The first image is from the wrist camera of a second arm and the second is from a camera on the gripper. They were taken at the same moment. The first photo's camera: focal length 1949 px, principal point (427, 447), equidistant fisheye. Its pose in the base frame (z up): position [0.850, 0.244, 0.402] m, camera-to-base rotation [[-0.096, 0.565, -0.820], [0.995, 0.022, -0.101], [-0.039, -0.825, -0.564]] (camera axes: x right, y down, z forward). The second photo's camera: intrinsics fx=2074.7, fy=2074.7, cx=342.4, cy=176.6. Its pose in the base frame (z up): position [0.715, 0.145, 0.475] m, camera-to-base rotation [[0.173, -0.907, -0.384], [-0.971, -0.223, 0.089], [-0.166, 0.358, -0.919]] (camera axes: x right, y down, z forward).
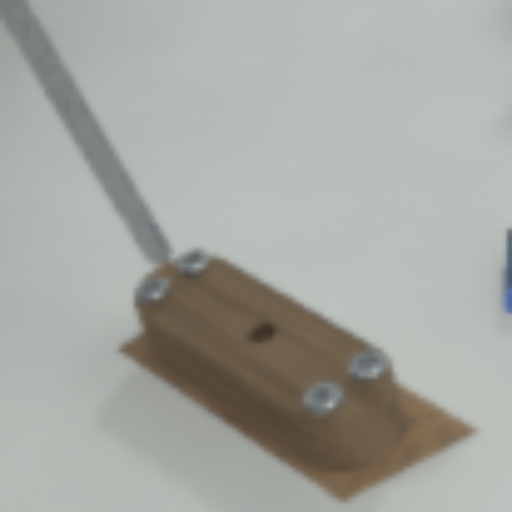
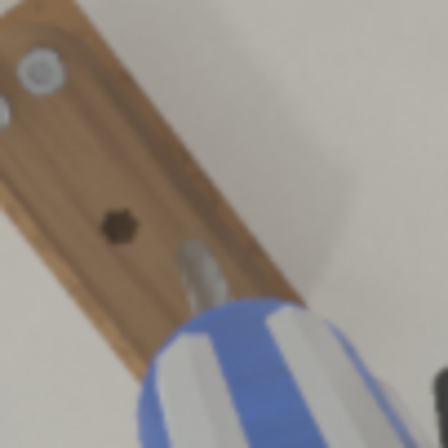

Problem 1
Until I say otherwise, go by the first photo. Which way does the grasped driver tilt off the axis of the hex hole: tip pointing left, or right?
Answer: Right
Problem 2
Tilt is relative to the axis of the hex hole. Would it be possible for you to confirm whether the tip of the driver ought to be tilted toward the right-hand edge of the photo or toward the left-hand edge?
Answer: It ought to be tilted toward the left-hand edge.
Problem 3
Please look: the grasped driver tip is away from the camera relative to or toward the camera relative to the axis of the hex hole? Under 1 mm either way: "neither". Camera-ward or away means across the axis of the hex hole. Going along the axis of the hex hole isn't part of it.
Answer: neither
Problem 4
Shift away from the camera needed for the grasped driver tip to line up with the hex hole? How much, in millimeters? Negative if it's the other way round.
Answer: 0.1
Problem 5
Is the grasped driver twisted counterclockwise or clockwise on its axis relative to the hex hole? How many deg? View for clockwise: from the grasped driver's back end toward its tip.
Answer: Unclear from this view: somewhere between 20.0 deg clockwise and 11.0 deg counterclockwise. A closer look or another angle would help.
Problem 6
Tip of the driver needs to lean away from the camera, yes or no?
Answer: No
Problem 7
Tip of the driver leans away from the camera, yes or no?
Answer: Yes
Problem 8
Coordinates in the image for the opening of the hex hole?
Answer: (260, 332)
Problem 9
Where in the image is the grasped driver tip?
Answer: (160, 257)
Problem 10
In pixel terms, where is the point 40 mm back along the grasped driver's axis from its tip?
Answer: (33, 42)
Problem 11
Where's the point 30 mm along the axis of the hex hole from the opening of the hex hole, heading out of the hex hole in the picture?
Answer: (206, 165)
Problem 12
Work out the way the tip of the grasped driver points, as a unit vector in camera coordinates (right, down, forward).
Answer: [0.32, 0.62, 0.71]
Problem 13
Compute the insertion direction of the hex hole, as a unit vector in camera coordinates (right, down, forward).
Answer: [0.20, 0.72, 0.66]
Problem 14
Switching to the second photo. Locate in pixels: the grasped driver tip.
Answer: (193, 255)
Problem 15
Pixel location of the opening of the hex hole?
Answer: (120, 227)
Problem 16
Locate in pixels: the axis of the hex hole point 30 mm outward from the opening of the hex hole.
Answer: (90, 304)
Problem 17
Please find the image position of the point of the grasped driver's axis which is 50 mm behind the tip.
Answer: (236, 365)
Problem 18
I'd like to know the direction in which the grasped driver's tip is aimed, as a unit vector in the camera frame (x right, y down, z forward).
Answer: [-0.14, -0.15, 0.98]
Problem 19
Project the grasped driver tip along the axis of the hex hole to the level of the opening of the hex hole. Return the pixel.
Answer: (203, 211)
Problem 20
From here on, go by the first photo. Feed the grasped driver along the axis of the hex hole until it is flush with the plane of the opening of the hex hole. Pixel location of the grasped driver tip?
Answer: (195, 355)
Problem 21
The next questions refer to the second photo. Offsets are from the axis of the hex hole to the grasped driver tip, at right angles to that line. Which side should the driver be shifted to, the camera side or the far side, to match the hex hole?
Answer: The far side, 4.8 mm.
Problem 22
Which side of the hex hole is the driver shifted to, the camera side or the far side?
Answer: The camera side, 4.8 mm.
